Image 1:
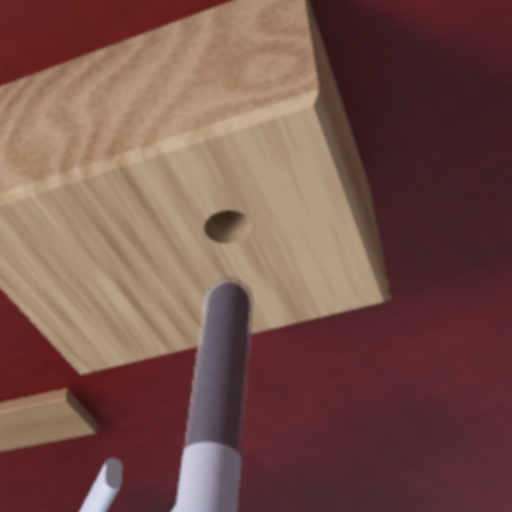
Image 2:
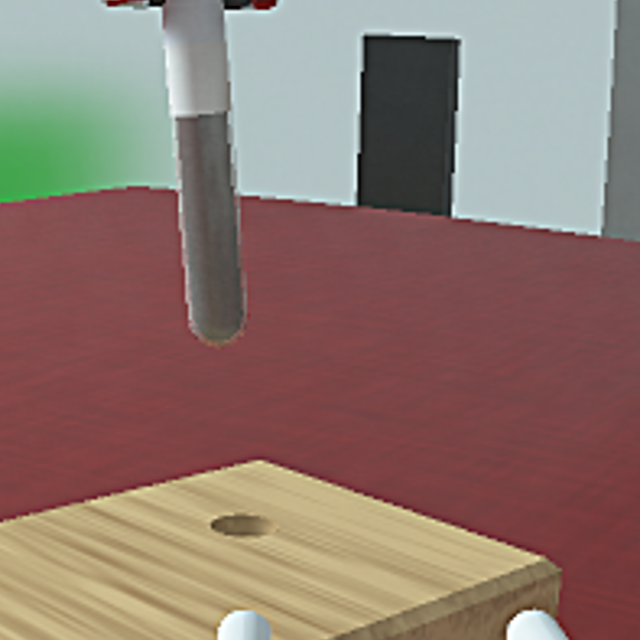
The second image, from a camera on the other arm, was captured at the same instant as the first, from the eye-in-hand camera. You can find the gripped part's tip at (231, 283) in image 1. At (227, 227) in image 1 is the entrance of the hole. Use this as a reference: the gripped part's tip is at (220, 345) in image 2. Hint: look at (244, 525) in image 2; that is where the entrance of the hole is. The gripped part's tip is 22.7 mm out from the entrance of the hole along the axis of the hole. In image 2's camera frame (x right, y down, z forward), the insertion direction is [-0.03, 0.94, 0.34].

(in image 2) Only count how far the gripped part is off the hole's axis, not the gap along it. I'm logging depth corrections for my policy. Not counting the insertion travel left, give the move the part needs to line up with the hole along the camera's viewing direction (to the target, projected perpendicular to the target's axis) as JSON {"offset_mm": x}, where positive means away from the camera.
{"offset_mm": -9.3}

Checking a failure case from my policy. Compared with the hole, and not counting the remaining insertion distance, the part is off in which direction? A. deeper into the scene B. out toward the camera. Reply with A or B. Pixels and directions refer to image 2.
A

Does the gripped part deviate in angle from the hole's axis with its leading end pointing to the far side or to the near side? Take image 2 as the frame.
far side

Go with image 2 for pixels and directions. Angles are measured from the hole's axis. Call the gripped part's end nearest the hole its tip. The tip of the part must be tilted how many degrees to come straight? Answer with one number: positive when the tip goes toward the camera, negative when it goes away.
+2.2°

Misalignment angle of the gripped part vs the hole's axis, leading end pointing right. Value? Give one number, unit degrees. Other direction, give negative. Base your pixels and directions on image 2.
6.0

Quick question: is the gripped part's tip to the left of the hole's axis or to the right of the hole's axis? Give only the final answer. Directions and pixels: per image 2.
left
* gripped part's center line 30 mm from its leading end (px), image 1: (213, 444)
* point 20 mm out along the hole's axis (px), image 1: (230, 308)
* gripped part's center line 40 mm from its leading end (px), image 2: (196, 52)
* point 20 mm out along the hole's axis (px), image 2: (248, 381)
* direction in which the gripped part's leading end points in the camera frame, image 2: [0.08, 0.92, 0.38]
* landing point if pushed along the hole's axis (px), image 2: (217, 503)
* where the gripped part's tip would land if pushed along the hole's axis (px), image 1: (227, 188)

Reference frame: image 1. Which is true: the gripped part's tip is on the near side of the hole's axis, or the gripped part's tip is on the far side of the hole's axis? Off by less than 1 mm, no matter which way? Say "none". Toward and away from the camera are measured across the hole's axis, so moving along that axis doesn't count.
near side

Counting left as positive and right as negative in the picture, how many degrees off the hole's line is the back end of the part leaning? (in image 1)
6.4°
